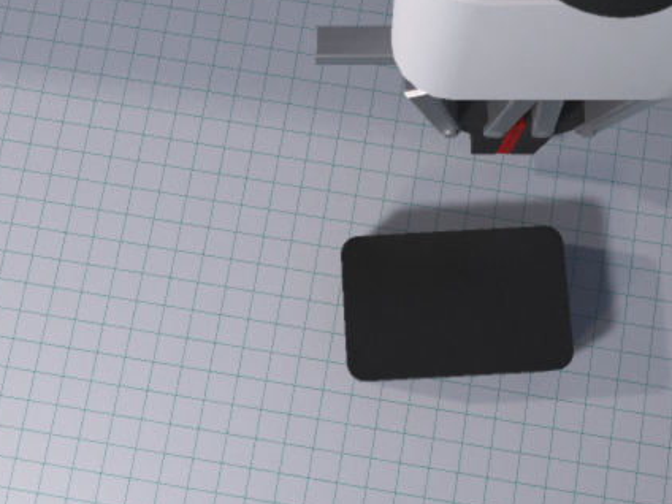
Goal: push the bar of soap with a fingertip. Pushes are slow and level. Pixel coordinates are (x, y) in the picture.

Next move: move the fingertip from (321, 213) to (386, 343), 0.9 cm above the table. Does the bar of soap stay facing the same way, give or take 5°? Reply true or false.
false
